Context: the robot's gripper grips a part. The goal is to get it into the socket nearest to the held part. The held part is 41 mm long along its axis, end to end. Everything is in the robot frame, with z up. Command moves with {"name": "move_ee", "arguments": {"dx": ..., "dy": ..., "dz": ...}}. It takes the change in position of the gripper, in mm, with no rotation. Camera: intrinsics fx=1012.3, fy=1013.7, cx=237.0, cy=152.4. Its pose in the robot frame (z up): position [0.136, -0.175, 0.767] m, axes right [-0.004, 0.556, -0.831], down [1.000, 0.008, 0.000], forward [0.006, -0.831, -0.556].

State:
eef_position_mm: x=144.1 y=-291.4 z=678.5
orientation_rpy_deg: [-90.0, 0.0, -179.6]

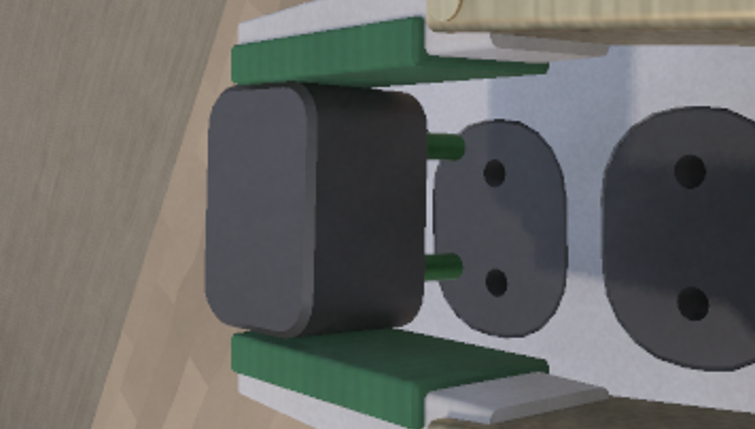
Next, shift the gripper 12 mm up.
{"name": "move_ee", "arguments": {"dx": 0.0, "dy": 0.0, "dz": 12.0}}

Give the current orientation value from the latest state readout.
[-90.0, 0.0, -179.6]

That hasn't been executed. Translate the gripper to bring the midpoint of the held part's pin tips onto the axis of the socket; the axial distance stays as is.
{"name": "move_ee", "arguments": {"dx": 4.5, "dy": -6.2, "dz": 0.0}}
